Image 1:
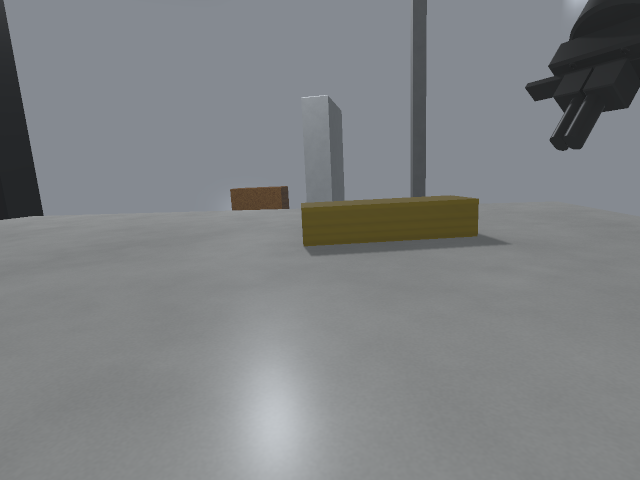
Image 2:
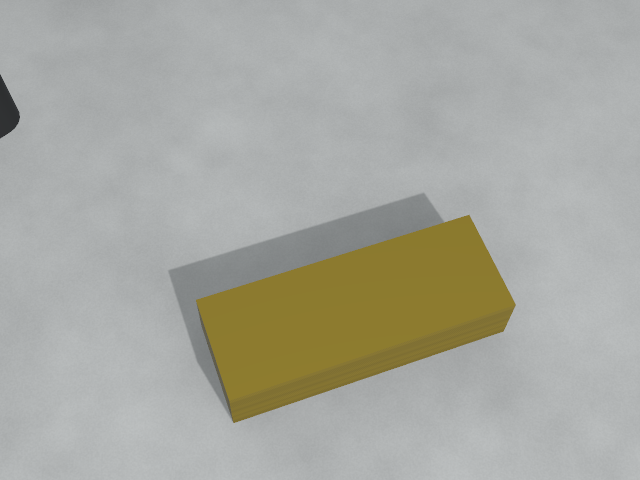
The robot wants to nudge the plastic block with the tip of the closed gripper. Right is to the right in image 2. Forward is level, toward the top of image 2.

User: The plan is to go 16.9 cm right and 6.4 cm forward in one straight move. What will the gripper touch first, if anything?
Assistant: Nothing
